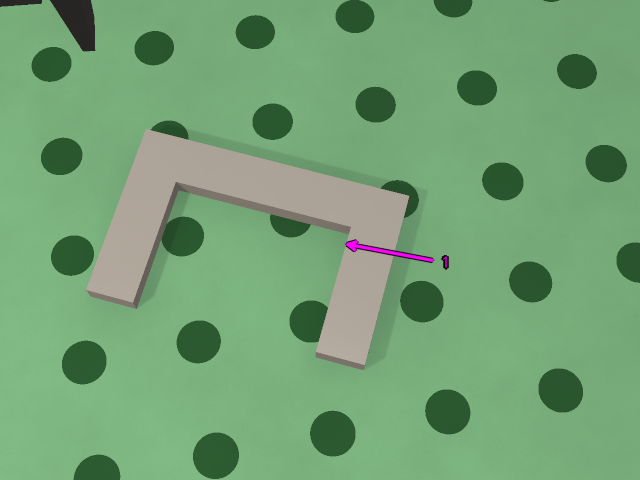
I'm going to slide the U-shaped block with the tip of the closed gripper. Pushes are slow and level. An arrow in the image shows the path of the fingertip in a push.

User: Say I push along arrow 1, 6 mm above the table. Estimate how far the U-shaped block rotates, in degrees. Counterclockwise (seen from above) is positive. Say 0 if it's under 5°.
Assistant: 0
